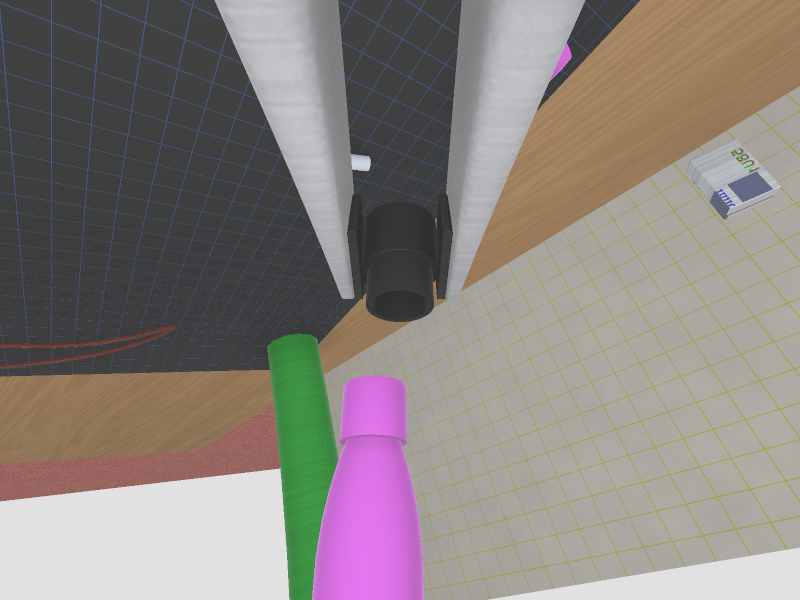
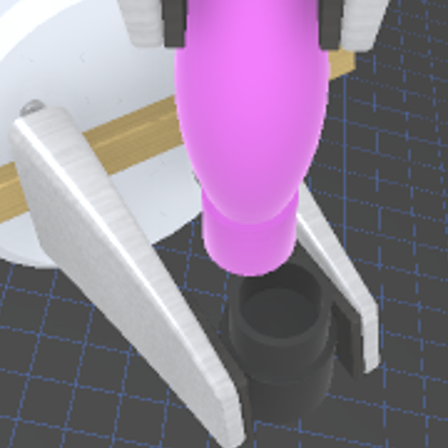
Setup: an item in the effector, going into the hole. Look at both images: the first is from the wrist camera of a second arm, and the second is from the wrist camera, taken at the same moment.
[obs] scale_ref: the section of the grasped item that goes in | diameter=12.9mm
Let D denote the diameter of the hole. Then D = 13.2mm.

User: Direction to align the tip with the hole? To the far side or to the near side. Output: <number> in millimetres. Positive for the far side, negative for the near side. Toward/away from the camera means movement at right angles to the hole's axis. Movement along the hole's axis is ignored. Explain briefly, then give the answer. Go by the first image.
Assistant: The first image: tip at (375,386), hole at (400,305)
The second image: tip at (249,237), hole at (280,298)
Let g be the gap along the axis, d the offset away from the first image's camera, and s the offset to the right in the first image
s ≈ -5.1 mm
In the first image it looks 16.6 mm out along the axis: 0.86 g + 0.51 d + 0.02 s = 16.6
In the second image it looks 8.0 mm out along the axis: 0.49 g - 0.74 d + 0.46 s = 8.0
Solving: g = 19.9 mm, d = -0.8 mm
=> 0.8
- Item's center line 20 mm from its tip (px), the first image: (371,493)
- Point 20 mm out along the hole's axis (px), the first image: (400,389)
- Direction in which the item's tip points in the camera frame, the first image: [0.00, -0.86, 0.52]
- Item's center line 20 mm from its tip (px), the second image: (250,149)
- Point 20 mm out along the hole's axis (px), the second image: (284,226)
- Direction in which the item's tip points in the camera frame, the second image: [-0.02, 0.70, 0.71]
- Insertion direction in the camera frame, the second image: [-0.02, 0.70, 0.71]
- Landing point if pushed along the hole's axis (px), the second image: (248,308)
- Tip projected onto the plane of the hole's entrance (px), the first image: (378,303)
